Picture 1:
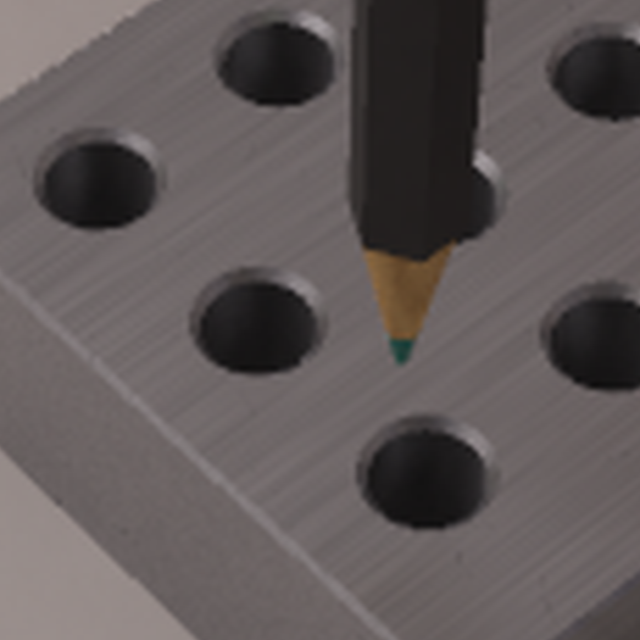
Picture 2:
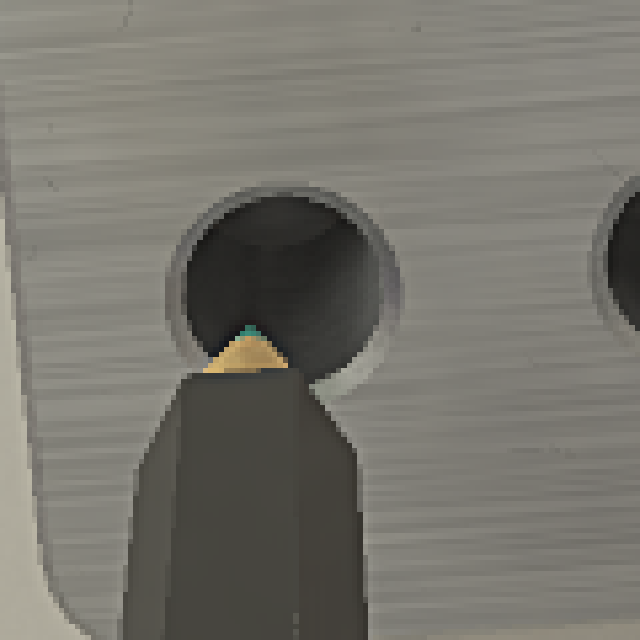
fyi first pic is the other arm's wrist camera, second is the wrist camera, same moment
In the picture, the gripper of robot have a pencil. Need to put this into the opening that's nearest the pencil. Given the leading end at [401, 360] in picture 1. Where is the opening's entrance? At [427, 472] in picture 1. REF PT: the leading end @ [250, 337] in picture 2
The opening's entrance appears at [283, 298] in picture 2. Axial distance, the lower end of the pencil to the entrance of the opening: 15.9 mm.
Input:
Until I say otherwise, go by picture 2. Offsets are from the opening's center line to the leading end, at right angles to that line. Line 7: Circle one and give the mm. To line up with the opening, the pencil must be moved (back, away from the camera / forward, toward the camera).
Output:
Back, away from the camera, 2.8 mm
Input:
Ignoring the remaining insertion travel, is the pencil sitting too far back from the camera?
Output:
No.
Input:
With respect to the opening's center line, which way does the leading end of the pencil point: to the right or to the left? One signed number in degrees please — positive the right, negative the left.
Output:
1
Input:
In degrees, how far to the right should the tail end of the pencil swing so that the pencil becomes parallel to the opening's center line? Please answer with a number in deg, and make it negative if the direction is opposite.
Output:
1
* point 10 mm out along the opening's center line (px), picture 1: [433, 408]
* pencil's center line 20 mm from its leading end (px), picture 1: [408, 214]
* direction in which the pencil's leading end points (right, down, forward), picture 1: [0.03, 0.43, 0.90]
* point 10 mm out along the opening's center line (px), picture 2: [286, 350]
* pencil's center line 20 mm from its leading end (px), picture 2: [247, 461]
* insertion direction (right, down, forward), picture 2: [0.03, -0.35, 0.93]
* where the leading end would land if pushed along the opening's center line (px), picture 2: [247, 254]
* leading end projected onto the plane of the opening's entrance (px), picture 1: [393, 465]
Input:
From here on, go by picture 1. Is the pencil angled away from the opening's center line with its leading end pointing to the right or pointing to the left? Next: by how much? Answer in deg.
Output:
1° right
